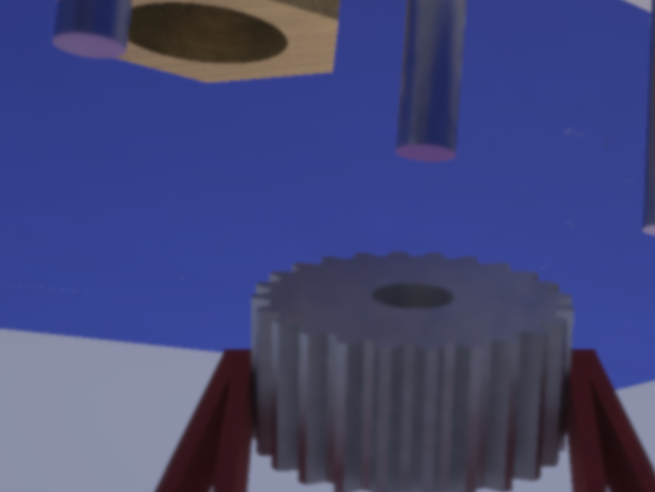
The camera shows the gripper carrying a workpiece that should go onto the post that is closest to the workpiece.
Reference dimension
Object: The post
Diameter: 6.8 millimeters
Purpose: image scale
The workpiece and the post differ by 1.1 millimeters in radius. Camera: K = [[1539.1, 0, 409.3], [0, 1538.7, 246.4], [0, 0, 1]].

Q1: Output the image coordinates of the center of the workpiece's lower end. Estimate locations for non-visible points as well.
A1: [413, 295]
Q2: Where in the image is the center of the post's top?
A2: [425, 153]
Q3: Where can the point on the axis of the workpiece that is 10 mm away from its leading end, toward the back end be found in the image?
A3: [410, 381]
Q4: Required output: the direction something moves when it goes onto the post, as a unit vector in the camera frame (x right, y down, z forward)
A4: [0.07, -0.97, 0.21]
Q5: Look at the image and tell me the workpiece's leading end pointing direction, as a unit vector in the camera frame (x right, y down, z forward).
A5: [0.03, -0.96, -0.28]
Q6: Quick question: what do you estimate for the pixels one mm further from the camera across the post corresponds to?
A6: 2.4
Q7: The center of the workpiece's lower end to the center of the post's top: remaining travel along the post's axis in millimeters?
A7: 16.6 mm
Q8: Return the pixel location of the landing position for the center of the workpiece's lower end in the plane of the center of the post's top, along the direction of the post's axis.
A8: [423, 149]
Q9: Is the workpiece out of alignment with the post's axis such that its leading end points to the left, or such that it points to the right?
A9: Left
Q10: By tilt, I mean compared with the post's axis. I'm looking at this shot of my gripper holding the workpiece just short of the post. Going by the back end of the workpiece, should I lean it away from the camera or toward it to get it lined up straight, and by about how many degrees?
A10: Toward the camera, 28°
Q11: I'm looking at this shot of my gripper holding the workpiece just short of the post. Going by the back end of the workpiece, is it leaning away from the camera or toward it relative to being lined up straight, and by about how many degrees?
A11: Away from the camera, 28°
